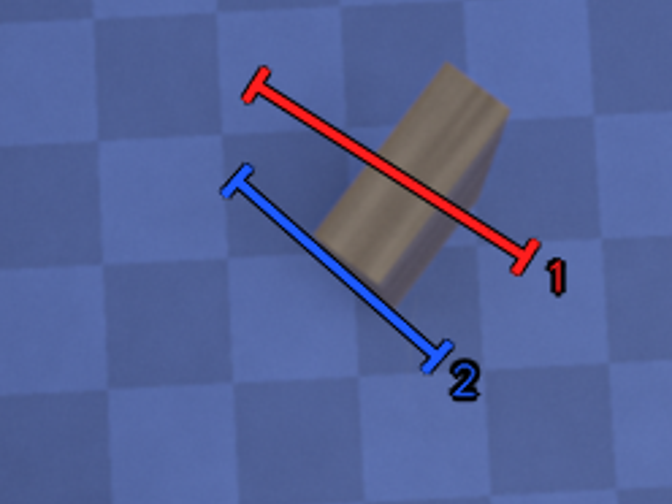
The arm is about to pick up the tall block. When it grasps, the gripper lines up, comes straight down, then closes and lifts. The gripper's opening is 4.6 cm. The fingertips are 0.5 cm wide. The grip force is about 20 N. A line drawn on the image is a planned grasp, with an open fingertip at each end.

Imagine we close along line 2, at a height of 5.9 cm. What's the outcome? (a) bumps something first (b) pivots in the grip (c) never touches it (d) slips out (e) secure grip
e
